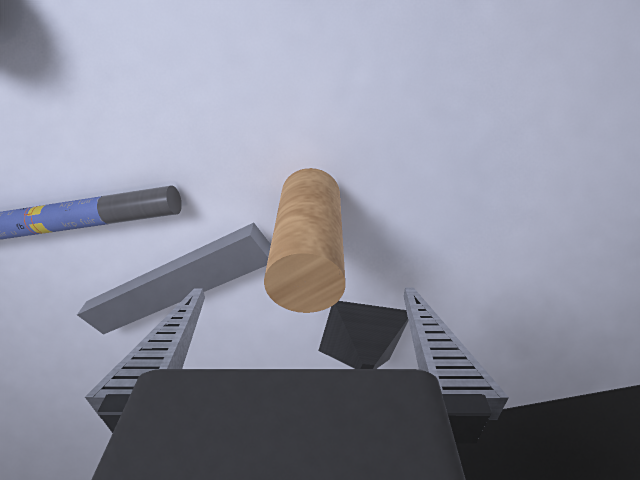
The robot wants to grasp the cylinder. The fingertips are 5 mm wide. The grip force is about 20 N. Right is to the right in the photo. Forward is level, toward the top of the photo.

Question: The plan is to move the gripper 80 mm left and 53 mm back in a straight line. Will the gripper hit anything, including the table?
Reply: No.
